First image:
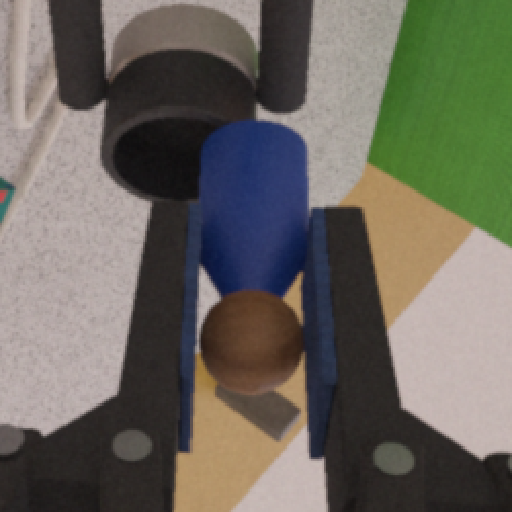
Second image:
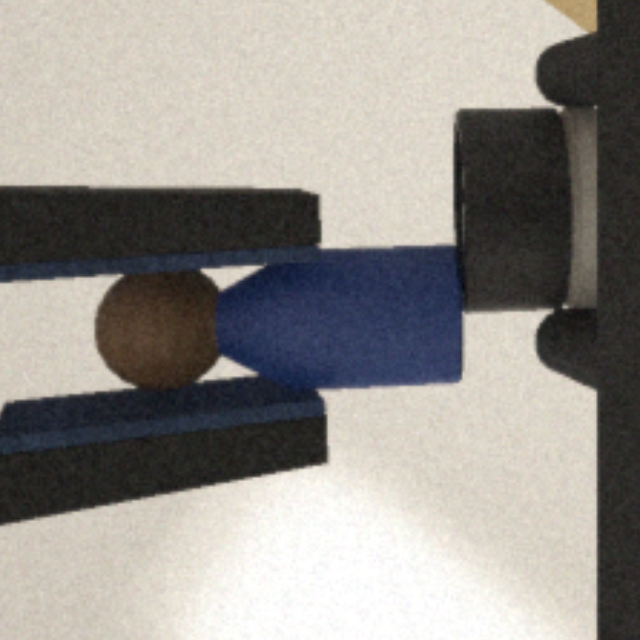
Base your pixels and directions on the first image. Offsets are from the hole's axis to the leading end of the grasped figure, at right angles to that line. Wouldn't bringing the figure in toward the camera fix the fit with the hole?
No
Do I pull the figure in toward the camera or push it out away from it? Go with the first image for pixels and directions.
Push it out away from the camera, 3 mm.
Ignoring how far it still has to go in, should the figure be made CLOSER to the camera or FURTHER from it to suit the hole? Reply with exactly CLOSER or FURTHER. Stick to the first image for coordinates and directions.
FURTHER
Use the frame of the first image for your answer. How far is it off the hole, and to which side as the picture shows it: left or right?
13 mm to the right
